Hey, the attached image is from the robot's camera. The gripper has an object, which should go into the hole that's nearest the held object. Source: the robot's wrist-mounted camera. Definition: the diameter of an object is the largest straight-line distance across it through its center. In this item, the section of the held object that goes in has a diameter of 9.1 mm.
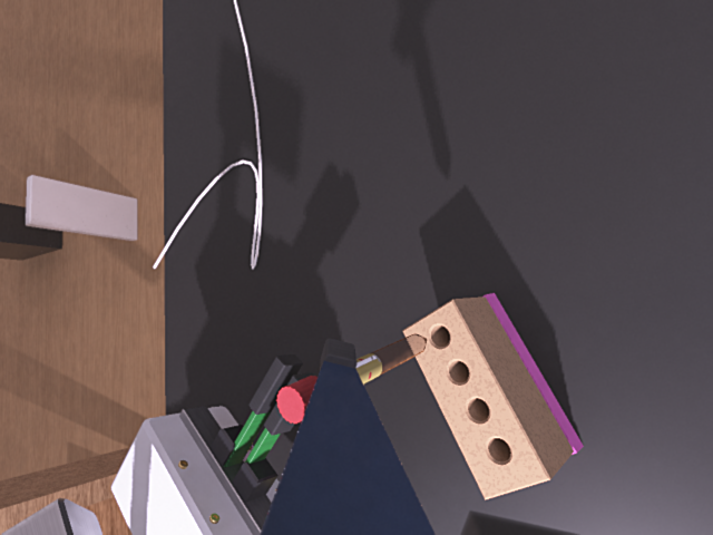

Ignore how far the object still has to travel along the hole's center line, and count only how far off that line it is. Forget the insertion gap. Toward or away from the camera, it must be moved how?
Away from the camera
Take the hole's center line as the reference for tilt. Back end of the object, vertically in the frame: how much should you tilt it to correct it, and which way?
7.0°, up
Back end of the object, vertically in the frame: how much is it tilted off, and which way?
7.0°, down
